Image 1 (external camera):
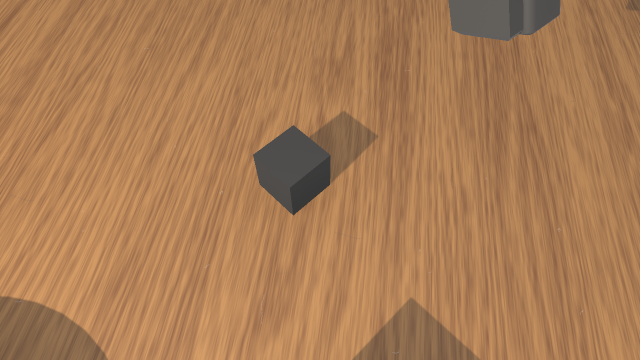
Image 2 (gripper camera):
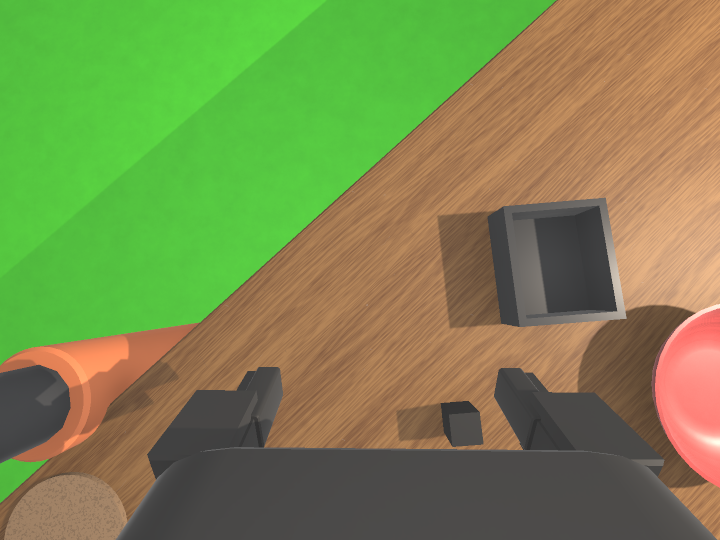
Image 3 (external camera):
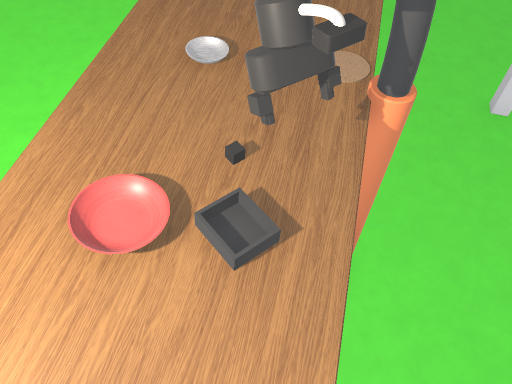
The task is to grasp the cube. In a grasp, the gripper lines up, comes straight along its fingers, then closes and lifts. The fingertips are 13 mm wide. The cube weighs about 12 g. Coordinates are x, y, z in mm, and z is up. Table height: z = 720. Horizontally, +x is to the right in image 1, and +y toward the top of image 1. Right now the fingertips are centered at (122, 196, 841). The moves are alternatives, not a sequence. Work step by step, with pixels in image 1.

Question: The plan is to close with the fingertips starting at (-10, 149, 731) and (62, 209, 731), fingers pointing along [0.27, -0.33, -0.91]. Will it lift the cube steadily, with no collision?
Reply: Open fingertips: (182, 284) and (361, 158)
Their height above the table: 11 mm
Way in: clear.
The fingers overlap it by 17 mm from their tips.
Width at the pads: 25 mm
Once gripped, the pads press on it about 5° from head-on.
Weight: about 12 g
Center of mass: (293, 170)
The pads can hold that.
Answer: Yes.

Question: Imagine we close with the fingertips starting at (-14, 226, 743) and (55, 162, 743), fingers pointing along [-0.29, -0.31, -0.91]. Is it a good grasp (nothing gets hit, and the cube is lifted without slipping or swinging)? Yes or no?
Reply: Open fingertips: (194, 114) and (349, 239)
Their height above the table: 23 mm
Way in: clear.
The fingers overlap it by 4 mm from their tips.
Width at the pads: 23 mm
Once gripped, the pads press on it head-on.
Weight: about 12 g
Center of mass: (293, 170)
The pads can hold that.
Answer: Yes
